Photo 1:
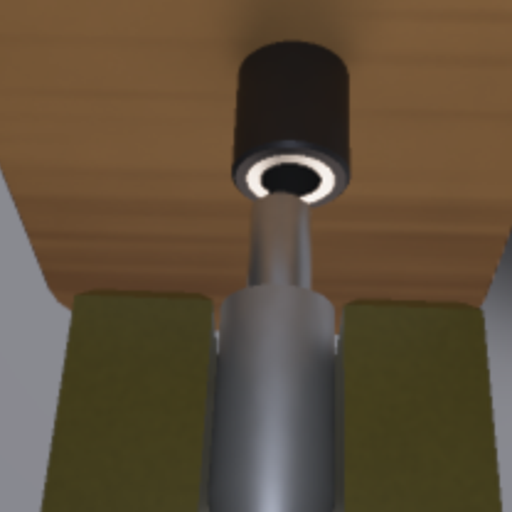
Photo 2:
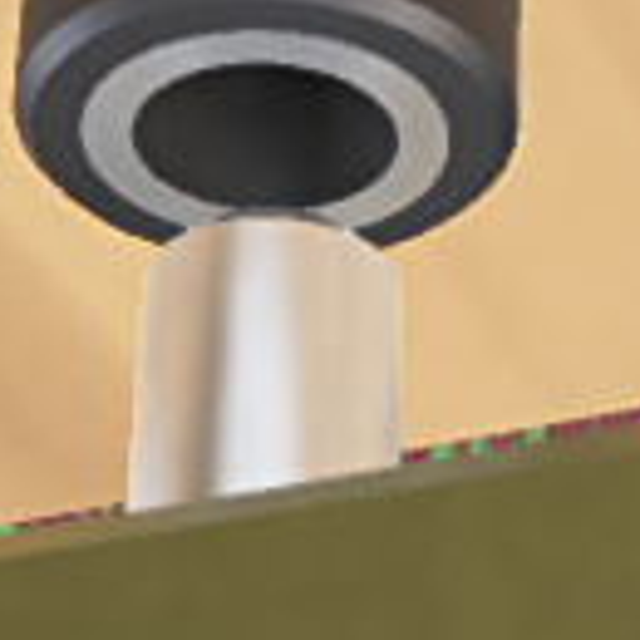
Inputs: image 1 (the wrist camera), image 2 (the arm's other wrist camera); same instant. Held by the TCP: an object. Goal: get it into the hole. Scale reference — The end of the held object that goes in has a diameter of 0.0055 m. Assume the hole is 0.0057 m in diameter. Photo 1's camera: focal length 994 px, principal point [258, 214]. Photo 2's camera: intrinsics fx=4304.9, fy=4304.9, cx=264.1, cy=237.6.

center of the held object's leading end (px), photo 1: [281, 203]
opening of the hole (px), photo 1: [290, 180]
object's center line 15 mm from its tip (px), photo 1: [276, 356]
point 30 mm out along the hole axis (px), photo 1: [282, 510]
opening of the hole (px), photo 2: [264, 137]
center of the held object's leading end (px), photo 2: [275, 255]
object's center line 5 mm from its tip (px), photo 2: [263, 461]
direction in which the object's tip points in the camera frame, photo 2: [0.05, -0.84, 0.54]
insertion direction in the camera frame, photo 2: [0.04, -0.84, 0.54]
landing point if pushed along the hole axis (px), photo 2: [279, 156]
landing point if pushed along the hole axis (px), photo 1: [282, 180]
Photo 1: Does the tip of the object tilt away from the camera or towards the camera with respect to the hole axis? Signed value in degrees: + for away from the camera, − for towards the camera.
1
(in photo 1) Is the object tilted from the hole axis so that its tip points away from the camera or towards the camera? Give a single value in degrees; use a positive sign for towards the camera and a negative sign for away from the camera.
-1
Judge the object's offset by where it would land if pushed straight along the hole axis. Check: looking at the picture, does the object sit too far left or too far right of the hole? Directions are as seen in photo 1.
Too far left
